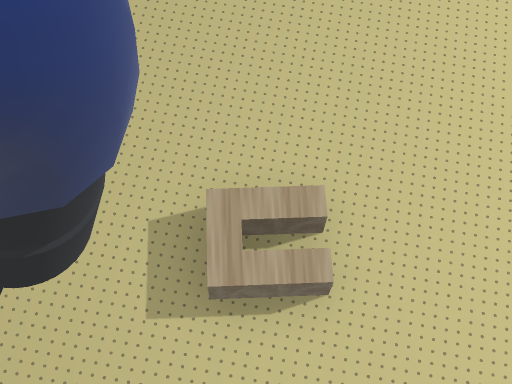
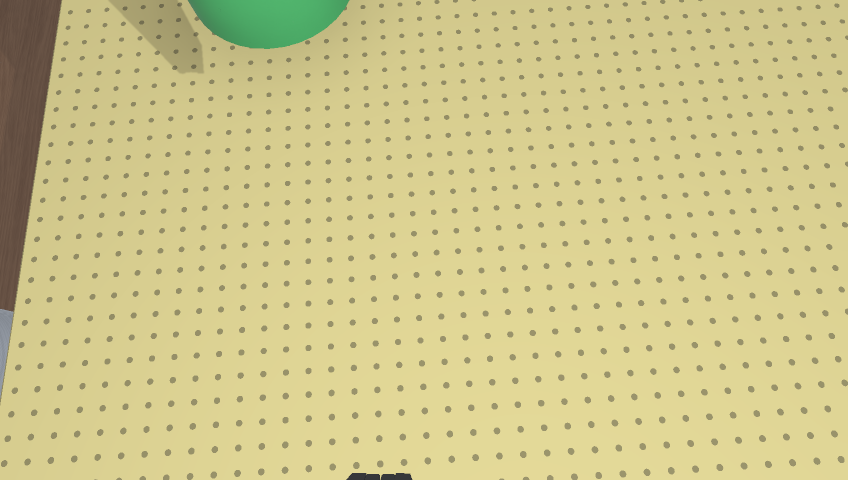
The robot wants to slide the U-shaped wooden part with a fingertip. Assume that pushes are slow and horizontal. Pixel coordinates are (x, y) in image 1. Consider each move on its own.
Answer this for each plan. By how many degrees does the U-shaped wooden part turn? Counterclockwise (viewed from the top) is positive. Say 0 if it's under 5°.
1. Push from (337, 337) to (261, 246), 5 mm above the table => 21
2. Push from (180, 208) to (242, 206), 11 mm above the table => -28
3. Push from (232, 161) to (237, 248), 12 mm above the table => 22
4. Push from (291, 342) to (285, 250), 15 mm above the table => 24
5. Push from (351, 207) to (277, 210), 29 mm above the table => 17
